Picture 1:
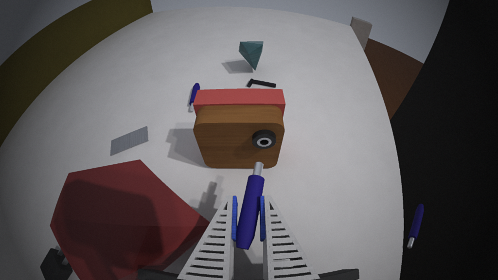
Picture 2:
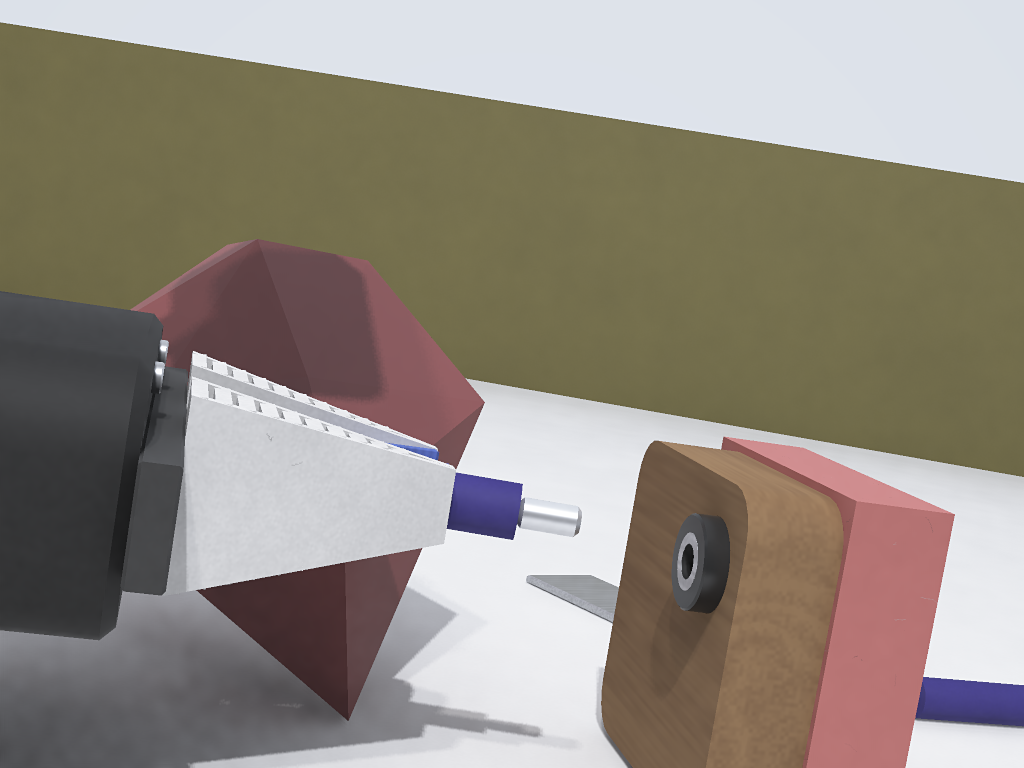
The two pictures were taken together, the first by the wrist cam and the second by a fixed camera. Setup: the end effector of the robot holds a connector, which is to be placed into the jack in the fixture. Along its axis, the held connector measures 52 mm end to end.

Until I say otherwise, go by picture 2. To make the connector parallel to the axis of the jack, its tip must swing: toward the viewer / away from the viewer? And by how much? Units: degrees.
away, 11°
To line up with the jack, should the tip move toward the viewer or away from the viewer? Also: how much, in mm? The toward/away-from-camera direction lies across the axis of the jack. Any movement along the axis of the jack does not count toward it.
toward, 4 mm
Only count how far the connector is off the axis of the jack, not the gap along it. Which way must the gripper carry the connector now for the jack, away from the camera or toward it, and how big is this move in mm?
Toward the camera, 4 mm.
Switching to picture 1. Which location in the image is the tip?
x=259, y=163
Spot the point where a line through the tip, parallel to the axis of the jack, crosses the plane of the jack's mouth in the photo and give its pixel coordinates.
x=258, y=139
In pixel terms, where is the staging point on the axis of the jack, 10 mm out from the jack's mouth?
x=265, y=154
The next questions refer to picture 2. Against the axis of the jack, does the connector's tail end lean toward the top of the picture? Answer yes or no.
yes
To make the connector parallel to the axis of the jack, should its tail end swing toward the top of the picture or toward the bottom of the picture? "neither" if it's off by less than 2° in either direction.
down
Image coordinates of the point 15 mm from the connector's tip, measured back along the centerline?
x=495, y=508
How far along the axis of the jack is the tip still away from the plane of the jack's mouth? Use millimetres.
19 mm
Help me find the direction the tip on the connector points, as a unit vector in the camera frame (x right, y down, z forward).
[0.98, 0.17, 0.03]
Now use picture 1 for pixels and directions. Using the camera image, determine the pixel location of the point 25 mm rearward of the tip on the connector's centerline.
x=252, y=200
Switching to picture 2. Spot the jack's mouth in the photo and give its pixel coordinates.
x=687, y=561
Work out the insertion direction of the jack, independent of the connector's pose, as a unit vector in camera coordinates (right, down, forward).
[0.97, 0.14, 0.22]
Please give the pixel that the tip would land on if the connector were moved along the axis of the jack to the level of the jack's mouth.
x=683, y=535
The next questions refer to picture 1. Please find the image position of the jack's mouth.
x=264, y=142
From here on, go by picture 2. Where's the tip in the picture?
x=580, y=522
